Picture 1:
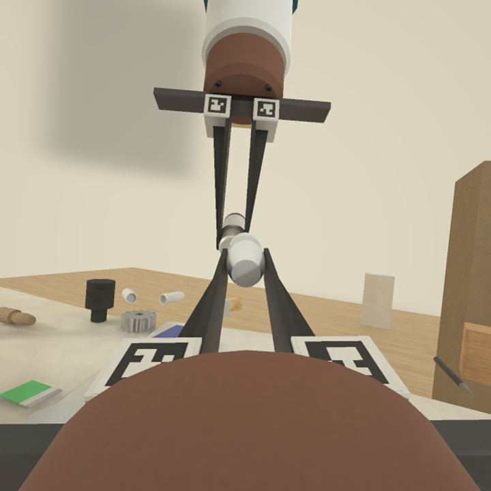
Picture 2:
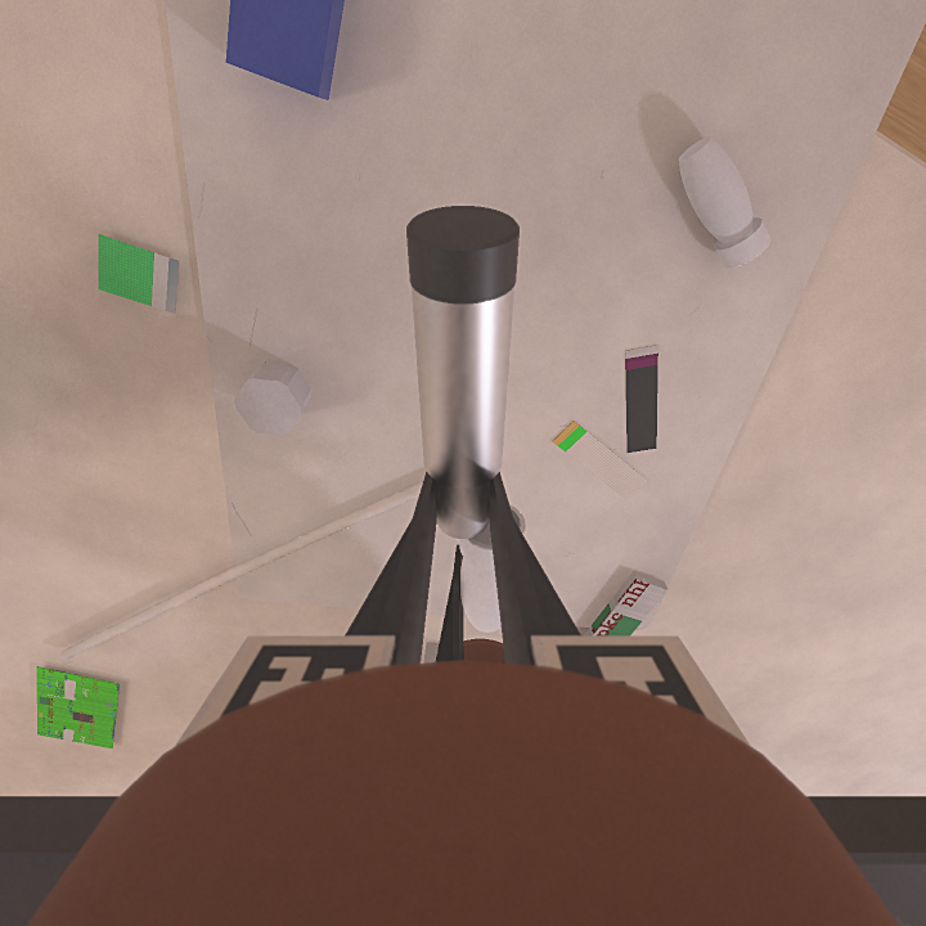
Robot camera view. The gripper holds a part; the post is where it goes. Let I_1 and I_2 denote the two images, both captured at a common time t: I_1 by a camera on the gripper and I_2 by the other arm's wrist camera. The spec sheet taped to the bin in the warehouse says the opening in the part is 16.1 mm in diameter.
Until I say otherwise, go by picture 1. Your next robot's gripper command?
Tilt the part's back end 2° down in the image, pivoting on its leading end. Move the part 0.85 cm left. Then guide it straight on.

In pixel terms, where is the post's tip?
(231, 248)

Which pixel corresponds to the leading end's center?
(245, 248)

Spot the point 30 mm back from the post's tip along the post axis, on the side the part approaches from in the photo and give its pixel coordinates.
(228, 263)

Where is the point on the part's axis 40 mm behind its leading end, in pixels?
(245, 267)

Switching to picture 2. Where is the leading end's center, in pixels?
(492, 523)

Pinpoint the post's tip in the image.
(462, 520)

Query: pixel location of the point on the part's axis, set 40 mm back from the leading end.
(488, 602)

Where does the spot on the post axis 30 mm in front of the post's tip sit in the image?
(462, 579)

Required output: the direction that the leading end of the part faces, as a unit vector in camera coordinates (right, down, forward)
[0.00, -0.74, -0.67]

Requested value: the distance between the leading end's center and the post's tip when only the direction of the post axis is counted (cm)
0.05 cm

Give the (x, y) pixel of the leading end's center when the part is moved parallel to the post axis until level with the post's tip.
(492, 522)

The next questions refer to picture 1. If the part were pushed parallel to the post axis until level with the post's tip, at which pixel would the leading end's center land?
(245, 248)

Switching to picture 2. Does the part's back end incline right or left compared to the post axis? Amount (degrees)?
0°
